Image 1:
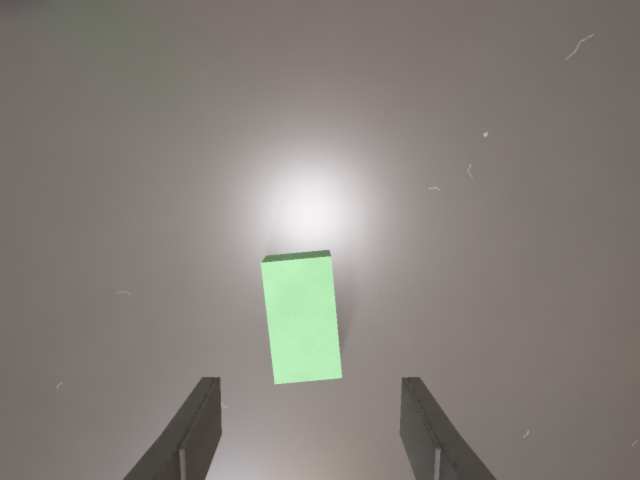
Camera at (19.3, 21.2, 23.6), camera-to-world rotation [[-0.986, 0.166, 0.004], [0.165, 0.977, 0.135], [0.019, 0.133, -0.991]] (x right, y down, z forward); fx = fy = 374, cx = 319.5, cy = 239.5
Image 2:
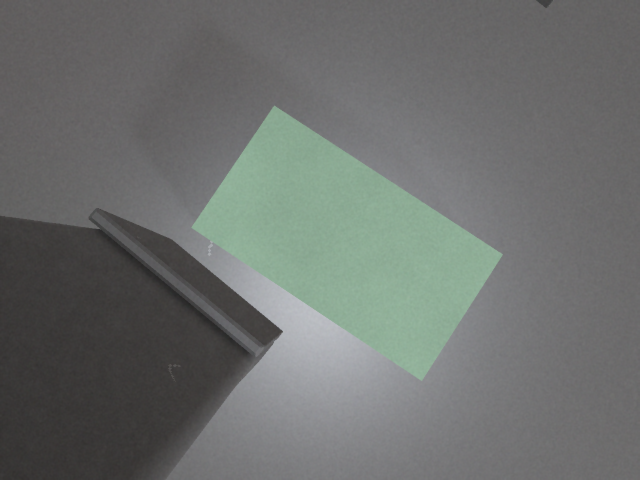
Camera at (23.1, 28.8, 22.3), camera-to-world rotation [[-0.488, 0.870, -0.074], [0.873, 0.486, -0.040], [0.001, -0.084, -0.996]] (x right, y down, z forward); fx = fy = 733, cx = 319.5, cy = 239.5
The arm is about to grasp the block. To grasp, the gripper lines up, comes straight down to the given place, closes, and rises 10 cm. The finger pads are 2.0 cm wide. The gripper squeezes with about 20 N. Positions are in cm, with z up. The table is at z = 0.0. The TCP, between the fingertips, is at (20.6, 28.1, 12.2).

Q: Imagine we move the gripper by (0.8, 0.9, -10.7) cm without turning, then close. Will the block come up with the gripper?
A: Yes
